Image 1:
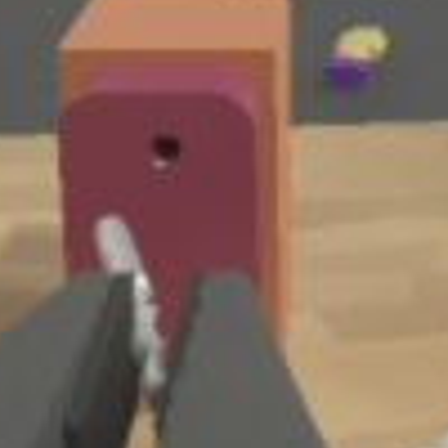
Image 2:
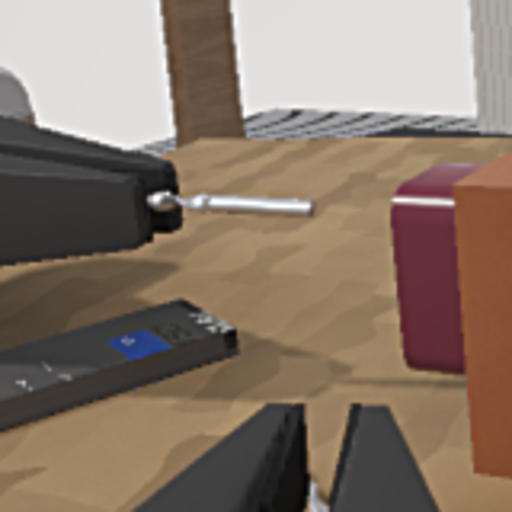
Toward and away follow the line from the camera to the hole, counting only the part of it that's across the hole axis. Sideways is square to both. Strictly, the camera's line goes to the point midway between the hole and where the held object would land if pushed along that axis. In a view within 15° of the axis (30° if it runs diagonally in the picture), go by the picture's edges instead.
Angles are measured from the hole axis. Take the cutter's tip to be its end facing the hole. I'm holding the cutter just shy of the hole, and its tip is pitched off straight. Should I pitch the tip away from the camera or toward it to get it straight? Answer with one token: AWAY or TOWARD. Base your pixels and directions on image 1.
TOWARD
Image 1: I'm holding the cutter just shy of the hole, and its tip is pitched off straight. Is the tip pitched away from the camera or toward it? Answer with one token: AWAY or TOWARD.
AWAY
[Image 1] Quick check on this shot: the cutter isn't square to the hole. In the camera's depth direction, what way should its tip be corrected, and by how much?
Toward the camera, 10°
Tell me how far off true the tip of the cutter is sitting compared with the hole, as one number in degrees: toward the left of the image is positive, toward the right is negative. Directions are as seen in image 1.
12°
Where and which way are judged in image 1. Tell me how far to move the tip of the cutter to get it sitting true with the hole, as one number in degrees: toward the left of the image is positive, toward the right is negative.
-12°
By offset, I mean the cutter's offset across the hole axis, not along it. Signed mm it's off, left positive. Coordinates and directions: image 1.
3.1 mm
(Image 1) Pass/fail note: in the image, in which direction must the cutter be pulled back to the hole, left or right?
Right
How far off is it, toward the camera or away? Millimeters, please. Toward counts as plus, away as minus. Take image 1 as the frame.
-2.1 mm
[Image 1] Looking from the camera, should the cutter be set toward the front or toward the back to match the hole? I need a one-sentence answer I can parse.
It should be set toward the front.
